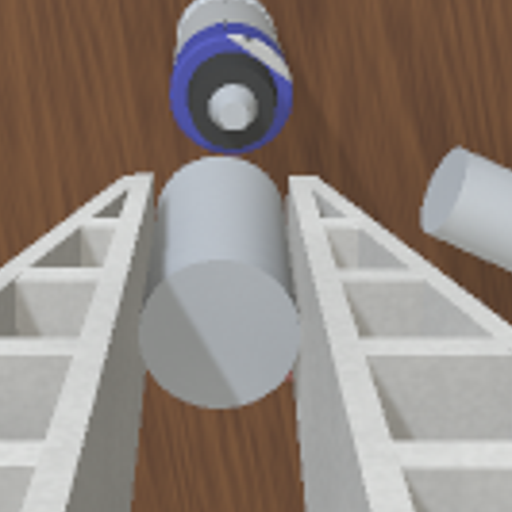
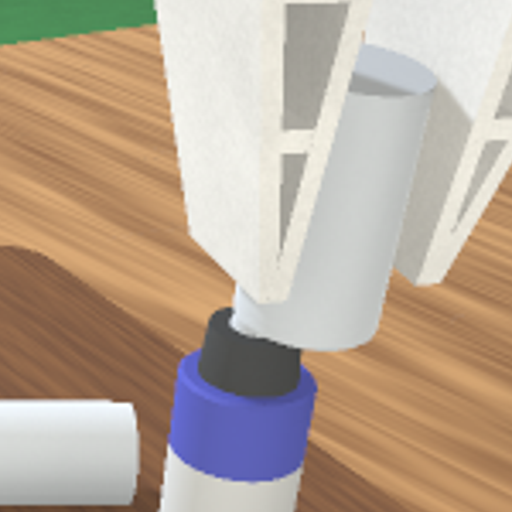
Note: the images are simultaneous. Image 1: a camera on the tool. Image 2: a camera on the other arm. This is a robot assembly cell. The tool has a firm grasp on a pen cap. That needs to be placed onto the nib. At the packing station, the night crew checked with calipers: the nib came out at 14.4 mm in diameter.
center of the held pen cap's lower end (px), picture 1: (220, 215)
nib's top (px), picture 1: (233, 116)
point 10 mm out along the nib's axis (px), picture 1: (235, 136)
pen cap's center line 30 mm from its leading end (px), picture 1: (219, 325)
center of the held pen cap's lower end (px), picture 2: (305, 315)
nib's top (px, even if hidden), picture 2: (261, 293)
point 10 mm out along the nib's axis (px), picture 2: (272, 223)
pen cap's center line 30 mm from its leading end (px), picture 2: (352, 83)
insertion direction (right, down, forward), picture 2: [-0.12, 0.84, 0.53]
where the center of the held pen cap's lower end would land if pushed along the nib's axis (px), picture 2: (300, 339)
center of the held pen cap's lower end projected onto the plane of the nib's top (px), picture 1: (219, 207)
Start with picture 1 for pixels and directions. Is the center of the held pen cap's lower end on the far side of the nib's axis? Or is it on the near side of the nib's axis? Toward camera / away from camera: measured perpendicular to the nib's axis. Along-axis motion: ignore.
far side
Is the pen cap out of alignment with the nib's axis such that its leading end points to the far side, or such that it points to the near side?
near side
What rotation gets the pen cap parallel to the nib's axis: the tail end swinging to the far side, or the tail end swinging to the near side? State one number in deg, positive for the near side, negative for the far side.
+4
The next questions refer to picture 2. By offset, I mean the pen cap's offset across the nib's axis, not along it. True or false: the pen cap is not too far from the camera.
True
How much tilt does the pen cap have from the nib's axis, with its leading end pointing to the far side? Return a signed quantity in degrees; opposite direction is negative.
+3
